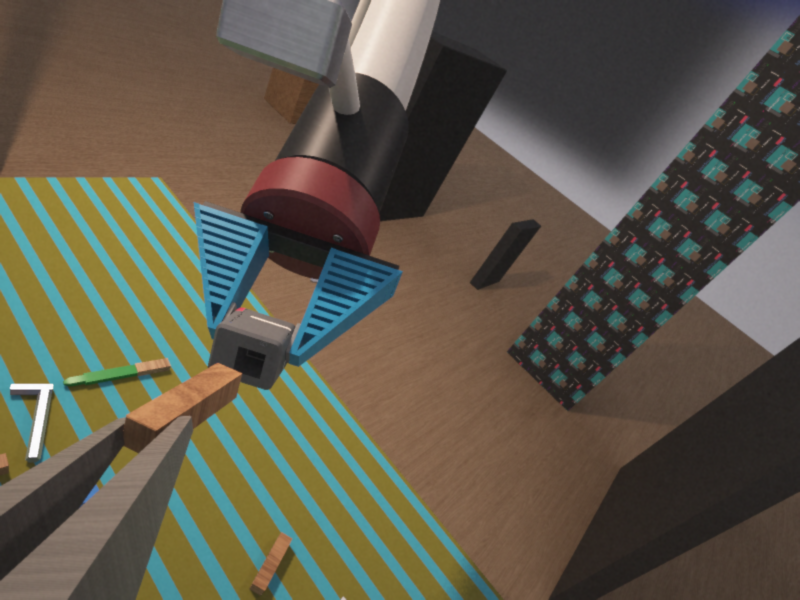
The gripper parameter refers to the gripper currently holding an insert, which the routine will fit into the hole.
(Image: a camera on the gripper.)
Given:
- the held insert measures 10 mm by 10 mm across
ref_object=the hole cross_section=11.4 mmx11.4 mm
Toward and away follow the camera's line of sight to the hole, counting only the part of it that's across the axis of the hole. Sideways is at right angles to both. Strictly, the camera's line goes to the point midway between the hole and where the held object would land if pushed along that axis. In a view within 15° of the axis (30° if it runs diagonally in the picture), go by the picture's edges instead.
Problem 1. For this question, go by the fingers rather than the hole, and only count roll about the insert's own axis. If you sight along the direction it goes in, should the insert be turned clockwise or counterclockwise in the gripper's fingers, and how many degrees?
Counterclockwise, 18 degrees
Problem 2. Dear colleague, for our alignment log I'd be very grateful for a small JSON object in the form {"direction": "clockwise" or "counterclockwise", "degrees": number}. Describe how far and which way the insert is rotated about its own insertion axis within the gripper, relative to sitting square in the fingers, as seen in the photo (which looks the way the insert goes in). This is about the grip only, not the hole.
{"direction": "clockwise", "degrees": 18}
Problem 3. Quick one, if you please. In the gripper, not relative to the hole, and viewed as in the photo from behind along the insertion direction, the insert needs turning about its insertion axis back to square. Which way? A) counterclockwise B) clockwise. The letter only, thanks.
A
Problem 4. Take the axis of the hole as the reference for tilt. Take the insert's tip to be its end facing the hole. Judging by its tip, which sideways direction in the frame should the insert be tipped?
Left
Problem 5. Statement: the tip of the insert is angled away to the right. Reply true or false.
true
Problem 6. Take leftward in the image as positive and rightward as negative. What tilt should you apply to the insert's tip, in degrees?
11°
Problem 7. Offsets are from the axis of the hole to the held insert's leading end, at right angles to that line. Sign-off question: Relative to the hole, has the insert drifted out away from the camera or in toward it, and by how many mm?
In toward the camera, 2.9 mm
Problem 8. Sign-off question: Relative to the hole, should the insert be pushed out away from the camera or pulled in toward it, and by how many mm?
Out away from the camera, 2.9 mm
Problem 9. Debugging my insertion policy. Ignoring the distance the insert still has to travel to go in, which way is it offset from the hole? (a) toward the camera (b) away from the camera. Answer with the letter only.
a
